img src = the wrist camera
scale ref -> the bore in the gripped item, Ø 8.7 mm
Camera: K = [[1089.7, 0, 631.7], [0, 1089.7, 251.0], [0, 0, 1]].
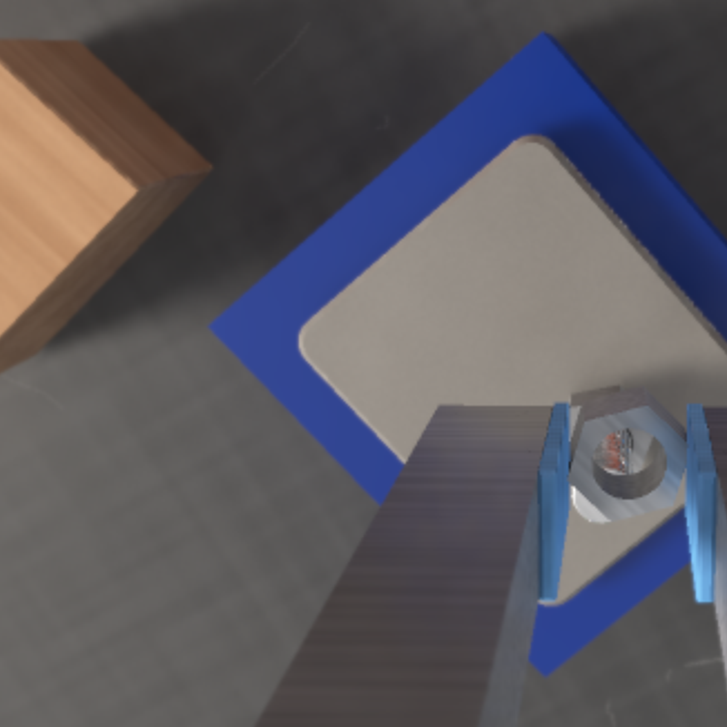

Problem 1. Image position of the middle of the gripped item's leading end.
(624, 441)

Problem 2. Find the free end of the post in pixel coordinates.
(602, 495)

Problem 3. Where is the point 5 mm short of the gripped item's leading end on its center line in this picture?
(628, 458)

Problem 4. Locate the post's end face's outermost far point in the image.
(602, 524)

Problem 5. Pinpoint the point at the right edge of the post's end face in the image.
(632, 495)

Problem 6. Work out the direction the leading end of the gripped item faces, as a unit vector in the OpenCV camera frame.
[-0.09, -0.22, 0.97]

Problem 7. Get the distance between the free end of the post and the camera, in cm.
14.3 cm

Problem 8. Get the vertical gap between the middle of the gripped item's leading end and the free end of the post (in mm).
6.4

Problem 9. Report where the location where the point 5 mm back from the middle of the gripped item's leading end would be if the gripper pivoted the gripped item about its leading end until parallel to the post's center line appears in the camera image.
(625, 456)

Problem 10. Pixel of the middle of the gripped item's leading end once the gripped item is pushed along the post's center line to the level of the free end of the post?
(624, 423)

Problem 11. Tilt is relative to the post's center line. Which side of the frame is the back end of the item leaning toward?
Right

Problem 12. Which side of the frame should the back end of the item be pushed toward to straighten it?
Left

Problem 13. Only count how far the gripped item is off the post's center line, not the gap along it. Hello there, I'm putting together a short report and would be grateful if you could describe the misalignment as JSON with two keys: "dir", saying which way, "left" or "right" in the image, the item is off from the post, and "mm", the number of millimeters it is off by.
{"dir": "right", "mm": 2.8}

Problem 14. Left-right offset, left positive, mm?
-2.8 mm

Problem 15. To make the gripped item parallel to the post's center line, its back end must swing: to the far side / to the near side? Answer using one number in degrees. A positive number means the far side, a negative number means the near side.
-2

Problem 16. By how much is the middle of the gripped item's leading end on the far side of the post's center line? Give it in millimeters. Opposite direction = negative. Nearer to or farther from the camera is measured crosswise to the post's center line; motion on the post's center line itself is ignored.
-9.6

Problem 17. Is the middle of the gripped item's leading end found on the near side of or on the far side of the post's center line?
near side
